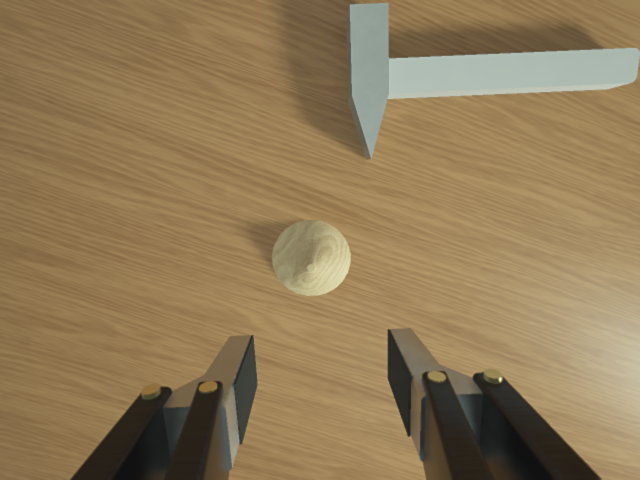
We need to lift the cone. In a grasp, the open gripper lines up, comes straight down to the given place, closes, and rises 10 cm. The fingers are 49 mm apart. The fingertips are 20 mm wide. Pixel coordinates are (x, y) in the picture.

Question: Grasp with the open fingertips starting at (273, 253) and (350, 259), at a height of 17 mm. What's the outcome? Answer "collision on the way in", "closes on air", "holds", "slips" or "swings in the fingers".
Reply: slips
